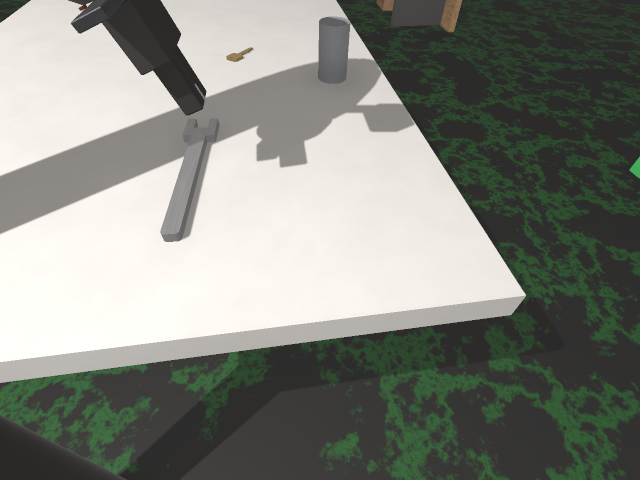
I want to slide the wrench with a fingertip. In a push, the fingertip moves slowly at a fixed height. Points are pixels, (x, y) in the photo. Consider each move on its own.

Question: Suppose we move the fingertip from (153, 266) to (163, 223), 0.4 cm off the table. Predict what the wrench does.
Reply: It slides along with almost no turn.

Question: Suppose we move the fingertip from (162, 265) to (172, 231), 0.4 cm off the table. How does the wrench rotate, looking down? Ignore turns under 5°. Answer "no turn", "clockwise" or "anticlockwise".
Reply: no turn

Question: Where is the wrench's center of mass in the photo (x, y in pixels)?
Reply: (191, 164)

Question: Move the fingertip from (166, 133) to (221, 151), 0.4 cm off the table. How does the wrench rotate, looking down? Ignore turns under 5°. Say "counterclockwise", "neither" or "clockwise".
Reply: clockwise

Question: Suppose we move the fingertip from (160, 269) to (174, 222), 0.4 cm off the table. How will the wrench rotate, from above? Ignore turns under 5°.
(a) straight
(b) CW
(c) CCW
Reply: a

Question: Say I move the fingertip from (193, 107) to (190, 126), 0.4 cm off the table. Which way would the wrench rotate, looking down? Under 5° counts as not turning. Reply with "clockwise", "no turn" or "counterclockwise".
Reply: no turn
